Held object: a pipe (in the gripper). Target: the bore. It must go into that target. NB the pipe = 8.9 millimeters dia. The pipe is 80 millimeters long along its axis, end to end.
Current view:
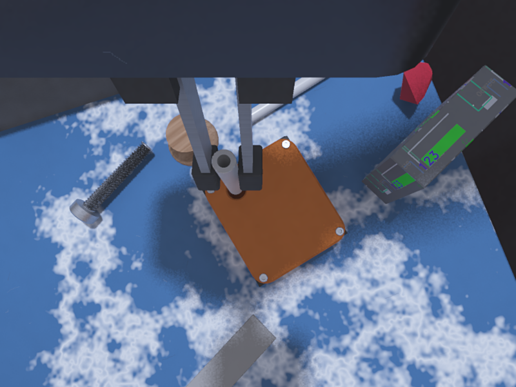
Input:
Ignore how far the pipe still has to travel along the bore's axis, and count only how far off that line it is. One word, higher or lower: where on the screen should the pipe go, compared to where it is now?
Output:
lower
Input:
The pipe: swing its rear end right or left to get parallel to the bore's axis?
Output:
left
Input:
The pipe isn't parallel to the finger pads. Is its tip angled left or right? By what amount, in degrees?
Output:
1° left
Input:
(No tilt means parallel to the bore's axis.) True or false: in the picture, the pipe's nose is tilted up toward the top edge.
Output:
False
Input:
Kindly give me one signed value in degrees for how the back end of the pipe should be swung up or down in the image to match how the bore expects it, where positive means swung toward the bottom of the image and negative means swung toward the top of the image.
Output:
+2°
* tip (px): (235, 187)
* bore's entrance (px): (236, 189)
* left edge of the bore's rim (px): (227, 189)
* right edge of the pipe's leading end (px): (242, 187)
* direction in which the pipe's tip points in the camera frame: [-0.02, 0.10, 0.99]
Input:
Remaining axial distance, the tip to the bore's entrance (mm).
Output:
Can't tell exactly from nearly end-on: roughly 0 to 15 mm. A side view would help.
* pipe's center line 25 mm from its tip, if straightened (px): (231, 183)
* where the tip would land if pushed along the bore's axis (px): (235, 187)
